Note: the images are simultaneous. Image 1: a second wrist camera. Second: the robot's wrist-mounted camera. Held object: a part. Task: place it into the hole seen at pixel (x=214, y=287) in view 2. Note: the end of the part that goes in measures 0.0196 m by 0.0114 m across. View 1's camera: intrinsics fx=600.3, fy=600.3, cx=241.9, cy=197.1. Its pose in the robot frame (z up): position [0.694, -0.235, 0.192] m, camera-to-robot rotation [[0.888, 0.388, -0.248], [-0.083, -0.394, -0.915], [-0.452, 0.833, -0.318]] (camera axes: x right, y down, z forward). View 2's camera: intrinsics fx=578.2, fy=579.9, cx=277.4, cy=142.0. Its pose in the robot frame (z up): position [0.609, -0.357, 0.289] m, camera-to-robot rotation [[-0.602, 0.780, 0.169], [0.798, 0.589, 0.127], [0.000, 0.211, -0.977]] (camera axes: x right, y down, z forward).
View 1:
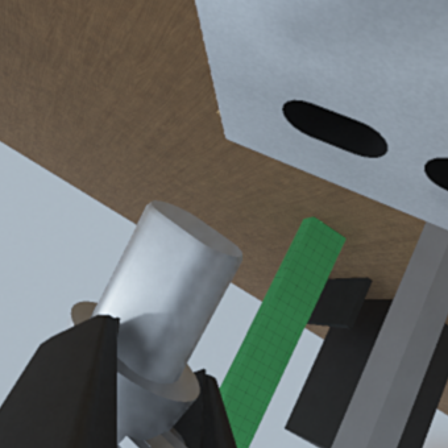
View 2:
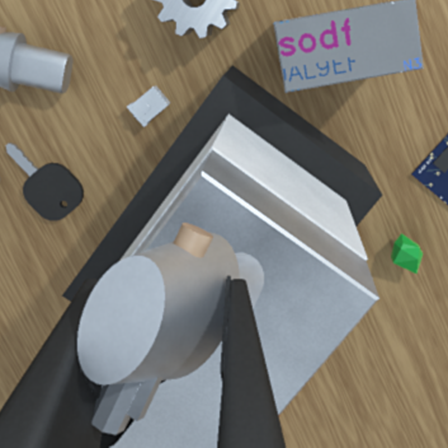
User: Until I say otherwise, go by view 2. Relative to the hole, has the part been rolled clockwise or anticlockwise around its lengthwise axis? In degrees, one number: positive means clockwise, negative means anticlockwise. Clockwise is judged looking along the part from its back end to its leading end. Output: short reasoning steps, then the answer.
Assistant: Across its leading end, its midline runs from (216, 331) to (251, 257)
Matched to the hole, that would run from (209, 325) to (259, 263)
So it's rolled about 14° anticlockwise
So: -14

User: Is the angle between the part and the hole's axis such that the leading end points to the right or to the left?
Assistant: right

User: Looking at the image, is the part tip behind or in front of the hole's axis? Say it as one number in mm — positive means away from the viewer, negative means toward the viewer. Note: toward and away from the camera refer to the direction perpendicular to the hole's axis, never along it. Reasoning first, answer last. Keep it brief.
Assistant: View 2: leading end at (234, 294), hole at (214, 287)
View 1: leading end at (196, 227), hole at (333, 129)
Let g be the gap along the axis, d the offset away from view 2's camera, and s the offset to the right in view 2
s ≈ 5.2 mm
In view 2 it looks 0.7 mm out along the axis: 0.45 g + 0.89 d - 0.03 s = 0.7
In view 1 it looks 24.4 mm out along the axis: 0.88 g - 0.27 d - 0.38 s = 24.4
Solving: g = 26.2 mm, d = -12.3 mm
So: -12.3

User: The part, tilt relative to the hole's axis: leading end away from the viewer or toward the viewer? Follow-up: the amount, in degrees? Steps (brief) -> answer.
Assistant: Leading end at (234, 294)
30 mm back along its center line: (172, 308)
If it were straight, that would be at (221, 374)
The difference has a component of 45.2 px toward the viewer
At about 5.09 px/mm, that's 45.2 / 5.09 = 8.9 mm
Its back end leans asin(8.9 / 30) = 17° that way, so its leading end points away from the viewer
So: away, 17°

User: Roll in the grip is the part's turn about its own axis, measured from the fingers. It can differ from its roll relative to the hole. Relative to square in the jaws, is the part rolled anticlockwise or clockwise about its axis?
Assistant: clockwise
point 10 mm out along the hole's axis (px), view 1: (309, 176)
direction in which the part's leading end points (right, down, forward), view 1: [0.46, -0.87, -0.16]
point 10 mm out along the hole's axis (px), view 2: (210, 304)
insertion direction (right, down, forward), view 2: [0.00, -0.21, 0.98]
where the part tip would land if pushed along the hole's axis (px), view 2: (241, 249)
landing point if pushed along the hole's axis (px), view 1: (265, 104)
